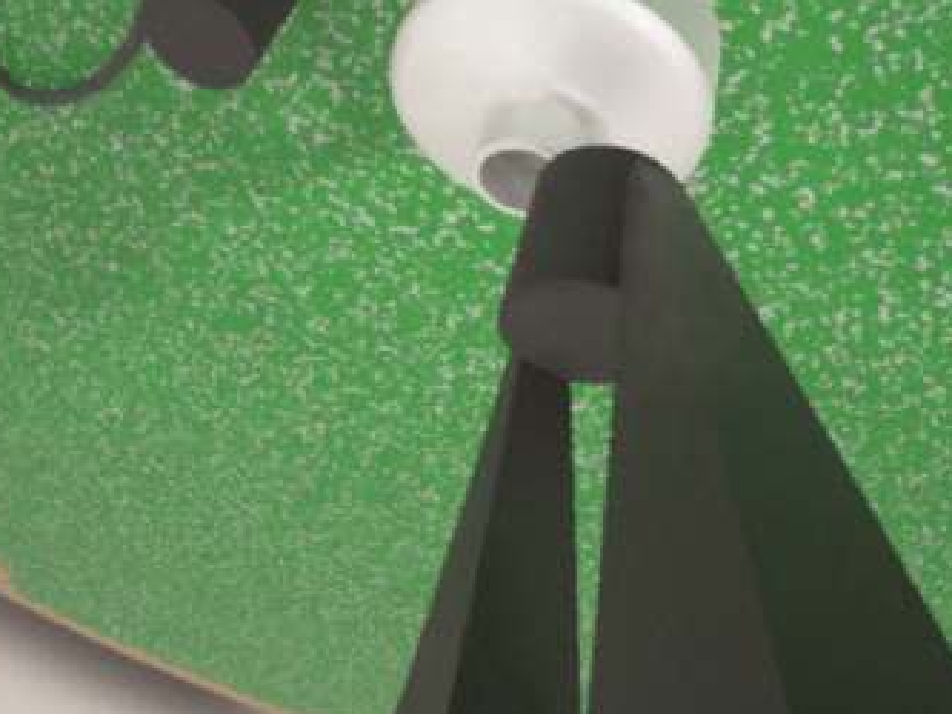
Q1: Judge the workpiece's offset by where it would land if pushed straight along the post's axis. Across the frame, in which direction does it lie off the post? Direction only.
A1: right

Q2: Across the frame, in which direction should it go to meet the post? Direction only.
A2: left

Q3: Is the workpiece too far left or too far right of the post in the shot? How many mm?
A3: Right, 13.6 mm

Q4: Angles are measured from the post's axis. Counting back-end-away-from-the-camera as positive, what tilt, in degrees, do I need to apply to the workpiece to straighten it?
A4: 2 degrees

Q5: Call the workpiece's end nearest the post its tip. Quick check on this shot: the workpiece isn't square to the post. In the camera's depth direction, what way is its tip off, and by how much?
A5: Away from the camera, 2°

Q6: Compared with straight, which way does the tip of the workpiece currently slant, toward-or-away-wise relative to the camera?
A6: Away from the camera

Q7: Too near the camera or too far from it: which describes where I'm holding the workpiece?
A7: Too near the camera.

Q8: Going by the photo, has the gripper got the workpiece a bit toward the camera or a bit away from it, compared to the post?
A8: A bit toward the camera, 8.9 mm.

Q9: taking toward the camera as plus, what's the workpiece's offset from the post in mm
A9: +8.9 mm
